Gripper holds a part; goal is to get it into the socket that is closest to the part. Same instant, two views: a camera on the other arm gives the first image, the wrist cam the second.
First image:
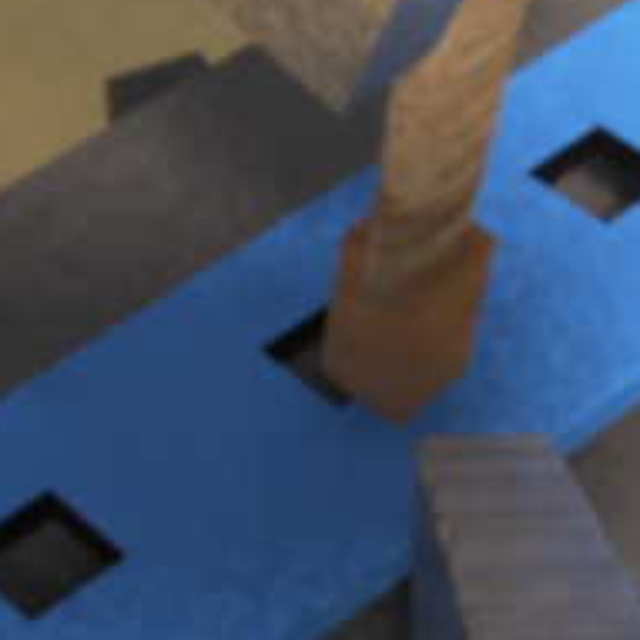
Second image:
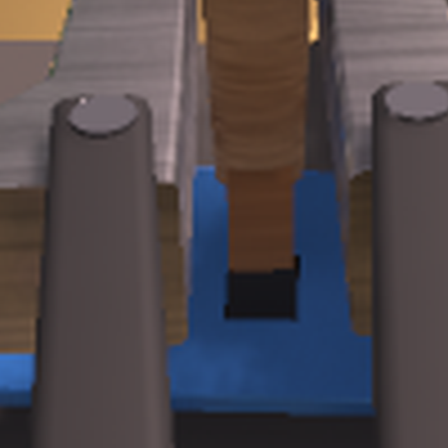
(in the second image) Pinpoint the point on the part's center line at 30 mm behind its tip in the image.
[257, 51]
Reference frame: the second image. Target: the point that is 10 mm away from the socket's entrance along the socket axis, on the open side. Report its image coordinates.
[260, 238]
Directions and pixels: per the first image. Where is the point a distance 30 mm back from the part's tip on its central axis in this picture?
[453, 69]
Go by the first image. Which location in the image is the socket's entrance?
[340, 350]
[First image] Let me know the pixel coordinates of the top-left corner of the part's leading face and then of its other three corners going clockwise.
[318, 371], [386, 314], [464, 373], [397, 432]
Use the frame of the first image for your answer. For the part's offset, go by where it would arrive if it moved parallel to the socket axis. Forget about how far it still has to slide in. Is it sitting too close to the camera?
Yes
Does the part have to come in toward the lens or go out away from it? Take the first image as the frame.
out
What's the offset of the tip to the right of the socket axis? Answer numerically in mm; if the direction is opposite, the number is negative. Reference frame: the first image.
3.6
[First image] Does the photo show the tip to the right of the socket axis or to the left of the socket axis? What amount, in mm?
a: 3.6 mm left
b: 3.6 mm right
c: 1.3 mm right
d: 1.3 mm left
b
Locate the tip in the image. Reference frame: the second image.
[260, 246]
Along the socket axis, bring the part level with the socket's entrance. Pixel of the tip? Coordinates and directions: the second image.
[260, 250]
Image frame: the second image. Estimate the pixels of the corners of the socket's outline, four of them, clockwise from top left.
[228, 253], [299, 255], [297, 321], [223, 319]
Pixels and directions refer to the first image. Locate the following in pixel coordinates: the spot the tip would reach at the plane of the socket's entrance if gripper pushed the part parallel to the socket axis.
[391, 381]
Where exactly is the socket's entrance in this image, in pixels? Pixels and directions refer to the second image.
[262, 287]
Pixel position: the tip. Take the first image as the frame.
[391, 372]
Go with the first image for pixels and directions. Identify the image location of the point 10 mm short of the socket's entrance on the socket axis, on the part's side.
[341, 245]
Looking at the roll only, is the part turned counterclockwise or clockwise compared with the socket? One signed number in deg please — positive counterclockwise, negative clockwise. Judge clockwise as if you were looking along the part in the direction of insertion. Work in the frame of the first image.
5
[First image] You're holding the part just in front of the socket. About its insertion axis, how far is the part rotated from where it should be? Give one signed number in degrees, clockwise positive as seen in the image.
-5°
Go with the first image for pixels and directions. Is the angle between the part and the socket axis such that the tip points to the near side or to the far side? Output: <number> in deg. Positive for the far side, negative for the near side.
7
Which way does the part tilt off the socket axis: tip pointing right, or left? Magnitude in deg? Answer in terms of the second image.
Left, 1°
